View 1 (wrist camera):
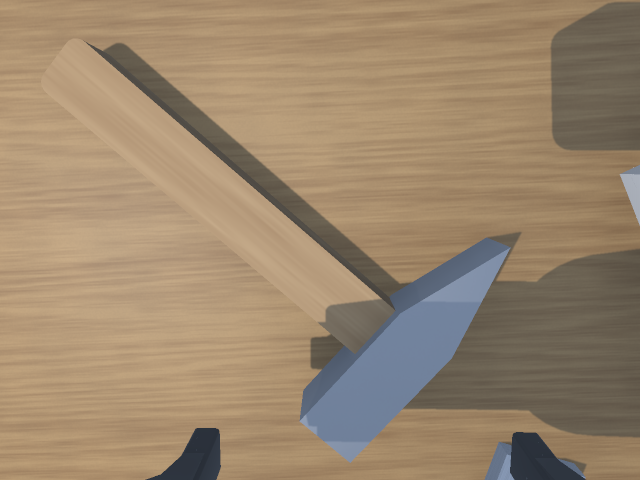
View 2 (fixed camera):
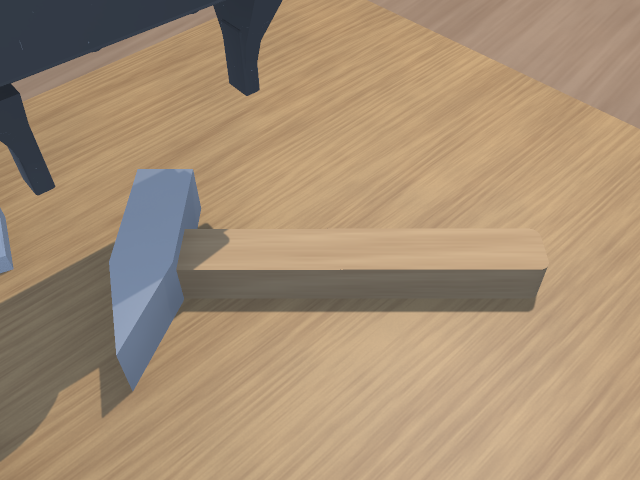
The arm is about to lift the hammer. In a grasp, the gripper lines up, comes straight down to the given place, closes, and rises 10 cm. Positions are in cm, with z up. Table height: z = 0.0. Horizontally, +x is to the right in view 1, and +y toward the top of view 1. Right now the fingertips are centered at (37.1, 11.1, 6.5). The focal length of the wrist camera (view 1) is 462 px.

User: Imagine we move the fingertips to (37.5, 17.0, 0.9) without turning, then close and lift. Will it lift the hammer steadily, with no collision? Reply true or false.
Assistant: false

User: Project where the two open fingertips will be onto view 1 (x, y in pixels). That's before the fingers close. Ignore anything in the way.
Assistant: (260, 220) and (473, 221)
